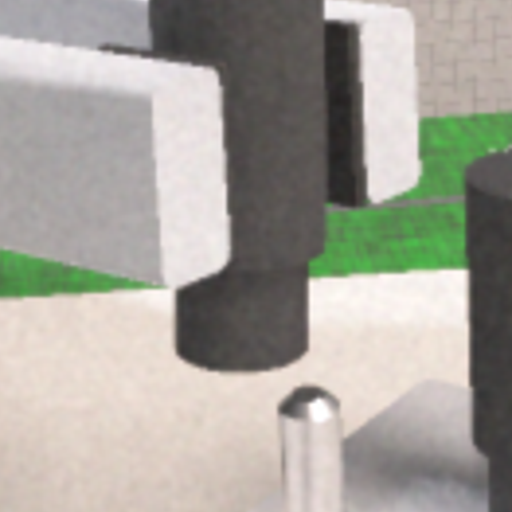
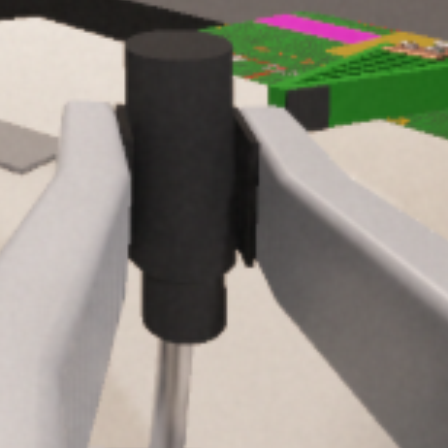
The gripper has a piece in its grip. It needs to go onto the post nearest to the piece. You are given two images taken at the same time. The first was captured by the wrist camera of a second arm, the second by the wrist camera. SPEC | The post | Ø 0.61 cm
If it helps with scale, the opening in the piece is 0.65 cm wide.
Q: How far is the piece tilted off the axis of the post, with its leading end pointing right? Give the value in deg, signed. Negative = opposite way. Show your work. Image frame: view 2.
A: Leading end at (184, 320)
30 mm back along its center line: (179, 134)
If it were straight, that would be at (199, 131)
The difference has a component of 19.7 px left
At about 6.34 px/mm, that's 19.7 / 6.34 = 3.1 mm
Its top leans asin(3.1 / 30) = 6° that way, so its leading end points right
=> 6
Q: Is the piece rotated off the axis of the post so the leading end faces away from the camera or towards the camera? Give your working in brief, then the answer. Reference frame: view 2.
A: If it were straight, the piece would be seen about 64° from end-on
It's seen about 60° from end-on
Its top leans 64 - 60 = 4° towards the camera, so its leading end points away from the camera
=> away
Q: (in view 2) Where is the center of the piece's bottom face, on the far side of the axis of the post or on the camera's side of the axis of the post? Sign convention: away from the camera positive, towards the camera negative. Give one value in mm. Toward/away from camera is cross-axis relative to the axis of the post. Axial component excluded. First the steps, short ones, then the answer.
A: View 2: leading end at (184, 320), post at (179, 302)
View 1: leading end at (241, 350), post at (308, 393)
Let g be the gap along the axis, d the offset away from view 2's camera, and s the offset to the right in view 2
s ≈ 1.1 mm
In view 2 it looks -2.5 mm out along the axis: 0.9 g + 0.43 d = -2.5
In view 1 it looks 4.5 mm out along the axis: 0.89 g - 0.37 d - 0.28 s = 4.5
Solving: g = 1.6 mm, d = -9.2 mm
=> -9.2
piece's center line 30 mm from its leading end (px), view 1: (237, 56)
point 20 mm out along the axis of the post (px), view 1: (298, 200)
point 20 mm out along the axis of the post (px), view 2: (188, 183)
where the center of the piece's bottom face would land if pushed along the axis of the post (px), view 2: (183, 331)
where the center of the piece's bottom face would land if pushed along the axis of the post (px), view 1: (242, 364)
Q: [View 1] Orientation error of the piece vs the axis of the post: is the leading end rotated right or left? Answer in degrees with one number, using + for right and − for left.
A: -3
